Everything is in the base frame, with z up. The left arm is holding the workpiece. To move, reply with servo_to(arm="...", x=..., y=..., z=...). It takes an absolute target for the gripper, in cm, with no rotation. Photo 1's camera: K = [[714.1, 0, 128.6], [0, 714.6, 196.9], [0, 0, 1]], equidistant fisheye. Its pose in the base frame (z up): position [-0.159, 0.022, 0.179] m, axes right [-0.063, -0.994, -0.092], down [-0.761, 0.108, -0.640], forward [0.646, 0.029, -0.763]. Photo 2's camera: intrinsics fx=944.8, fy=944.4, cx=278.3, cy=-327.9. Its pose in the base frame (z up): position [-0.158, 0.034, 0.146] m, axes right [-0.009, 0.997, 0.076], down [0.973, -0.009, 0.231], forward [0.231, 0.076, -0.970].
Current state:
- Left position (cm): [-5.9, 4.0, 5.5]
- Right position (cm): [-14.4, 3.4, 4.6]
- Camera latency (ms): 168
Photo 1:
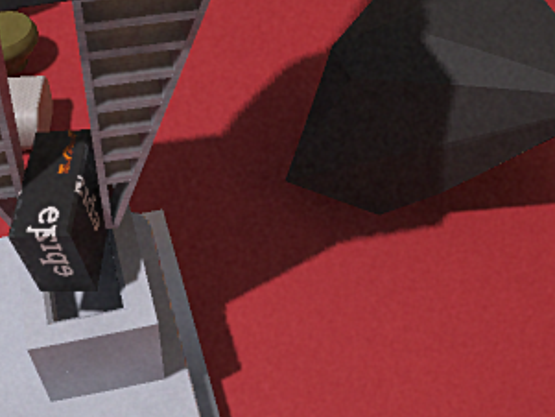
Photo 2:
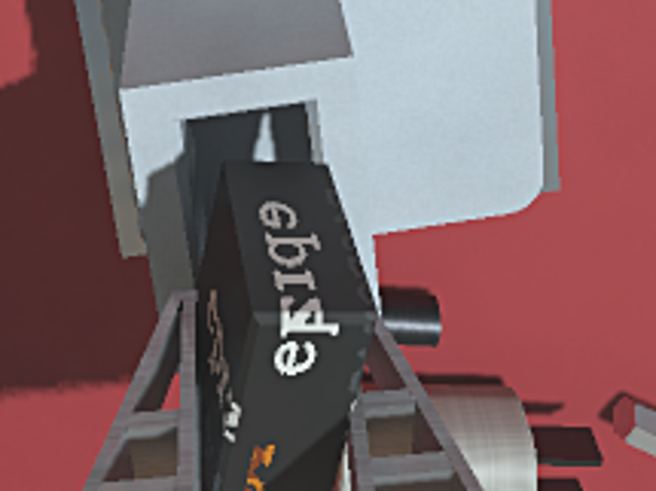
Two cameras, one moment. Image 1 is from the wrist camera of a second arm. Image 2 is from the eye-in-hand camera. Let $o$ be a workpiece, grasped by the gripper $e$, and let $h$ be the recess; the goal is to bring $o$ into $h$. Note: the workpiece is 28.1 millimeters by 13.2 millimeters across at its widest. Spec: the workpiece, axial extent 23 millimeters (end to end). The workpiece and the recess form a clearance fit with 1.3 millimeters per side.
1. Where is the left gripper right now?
[-5.9, 4.0, 5.5]
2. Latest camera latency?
168 ms
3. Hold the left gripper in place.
servo_to(arm="left", x=-5.9, y=4.0, z=5.5)
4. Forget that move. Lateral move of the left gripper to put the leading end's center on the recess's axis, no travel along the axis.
servo_to(arm="left", x=-6.2, y=4.1, z=5.5)
